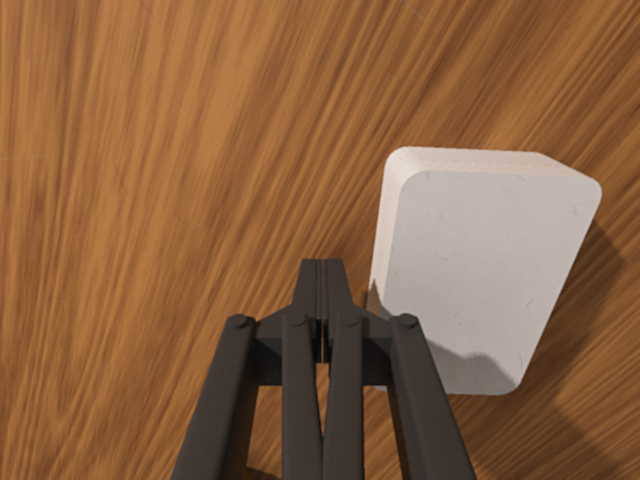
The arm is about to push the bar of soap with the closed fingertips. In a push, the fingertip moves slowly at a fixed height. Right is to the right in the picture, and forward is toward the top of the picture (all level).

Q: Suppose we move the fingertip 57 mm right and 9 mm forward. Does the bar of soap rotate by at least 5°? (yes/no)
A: yes

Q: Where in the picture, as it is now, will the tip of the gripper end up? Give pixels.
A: (485, 257)

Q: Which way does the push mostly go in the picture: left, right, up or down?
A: right

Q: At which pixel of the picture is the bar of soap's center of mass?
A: (455, 280)

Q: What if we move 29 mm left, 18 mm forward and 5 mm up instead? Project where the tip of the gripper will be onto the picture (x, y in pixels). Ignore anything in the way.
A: (231, 242)

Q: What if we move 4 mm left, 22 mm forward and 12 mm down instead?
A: (310, 208)
